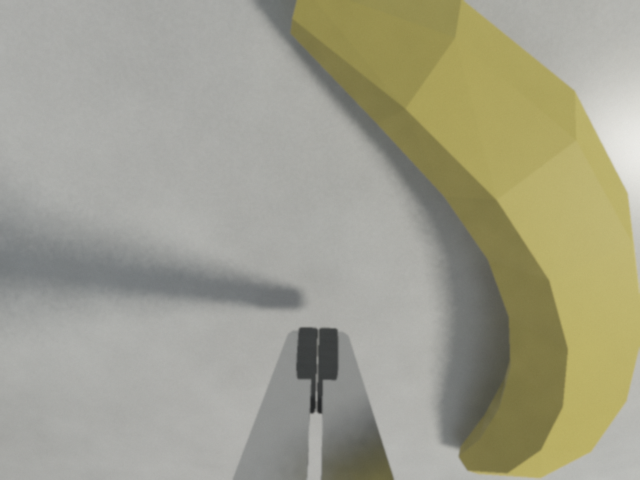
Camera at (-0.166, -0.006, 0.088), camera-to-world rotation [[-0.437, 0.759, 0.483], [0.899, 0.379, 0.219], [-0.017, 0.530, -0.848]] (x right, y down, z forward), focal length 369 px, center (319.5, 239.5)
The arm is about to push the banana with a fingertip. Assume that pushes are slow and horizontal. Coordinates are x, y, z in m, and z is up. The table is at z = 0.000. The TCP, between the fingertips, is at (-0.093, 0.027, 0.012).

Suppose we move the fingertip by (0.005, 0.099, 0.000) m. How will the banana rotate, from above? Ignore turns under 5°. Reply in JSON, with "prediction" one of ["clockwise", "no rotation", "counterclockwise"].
{"prediction": "counterclockwise"}
